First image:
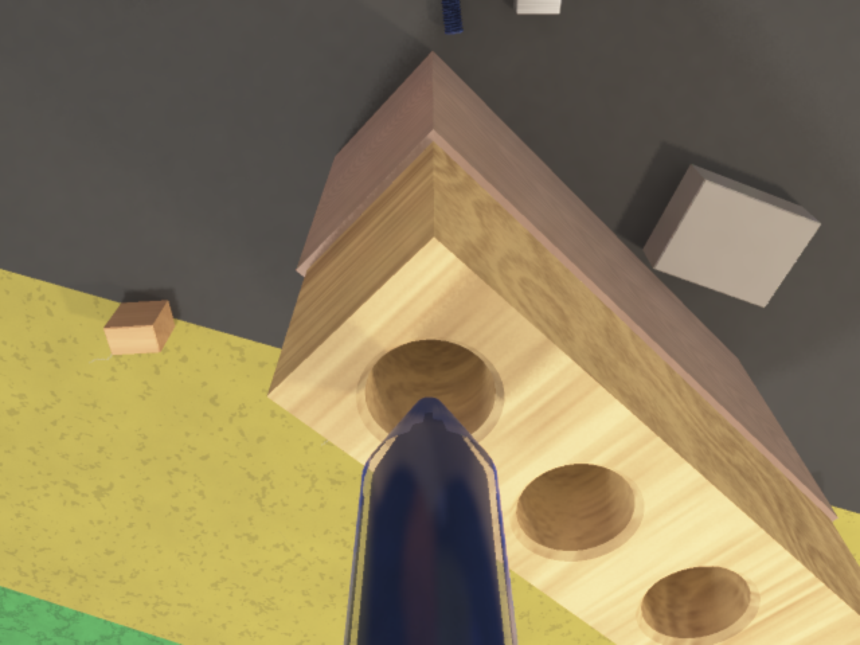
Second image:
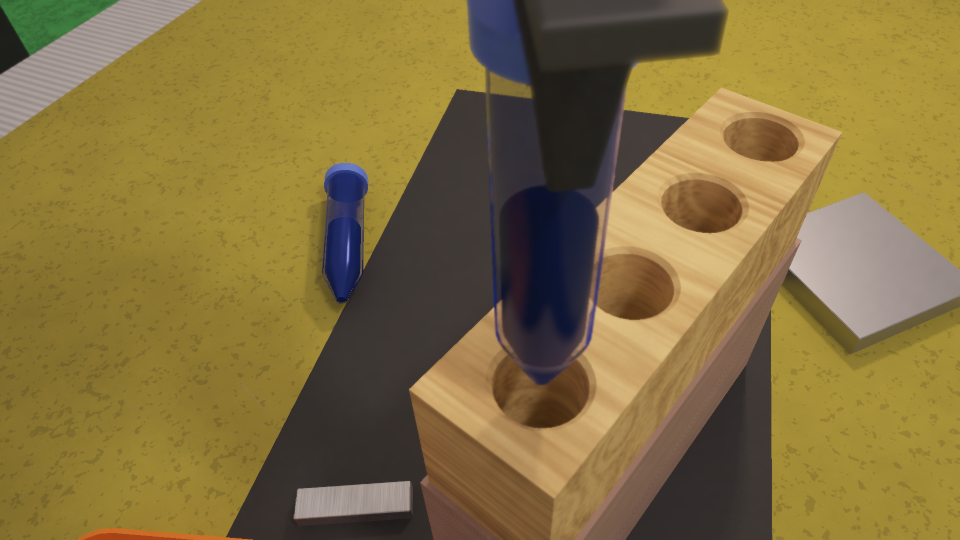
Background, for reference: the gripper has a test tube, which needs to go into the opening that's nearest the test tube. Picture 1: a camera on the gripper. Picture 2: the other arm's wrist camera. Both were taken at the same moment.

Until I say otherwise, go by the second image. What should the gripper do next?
It's lined up and straight, so guide it straight in.
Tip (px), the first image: (429,409)
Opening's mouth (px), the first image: (430,399)
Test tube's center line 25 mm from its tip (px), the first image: (429,480)
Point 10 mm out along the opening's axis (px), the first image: (430,425)
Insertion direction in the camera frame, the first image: [0.00, -0.51, 0.86]
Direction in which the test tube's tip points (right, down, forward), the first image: [-0.01, -0.51, 0.86]
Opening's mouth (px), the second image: (540,381)
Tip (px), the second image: (541,375)
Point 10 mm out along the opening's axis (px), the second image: (541,363)
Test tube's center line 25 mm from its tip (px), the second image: (543,328)
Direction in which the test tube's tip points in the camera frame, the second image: [0.04, 0.67, 0.74]
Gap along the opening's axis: 3.7 mm
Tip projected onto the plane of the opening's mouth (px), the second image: (540,381)
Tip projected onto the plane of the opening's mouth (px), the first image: (429,400)
